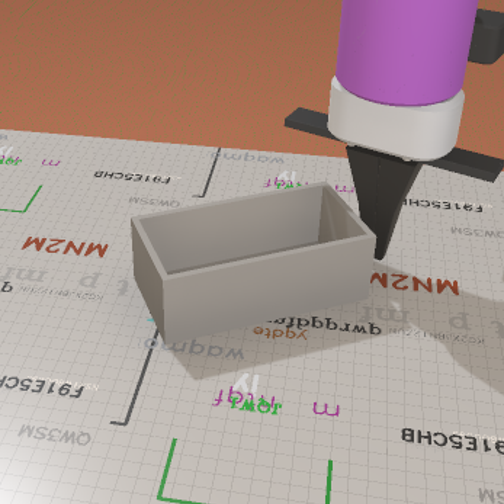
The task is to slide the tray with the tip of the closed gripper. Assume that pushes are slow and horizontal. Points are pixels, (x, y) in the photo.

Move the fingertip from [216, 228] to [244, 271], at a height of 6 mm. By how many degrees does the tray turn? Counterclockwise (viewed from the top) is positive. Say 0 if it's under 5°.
0
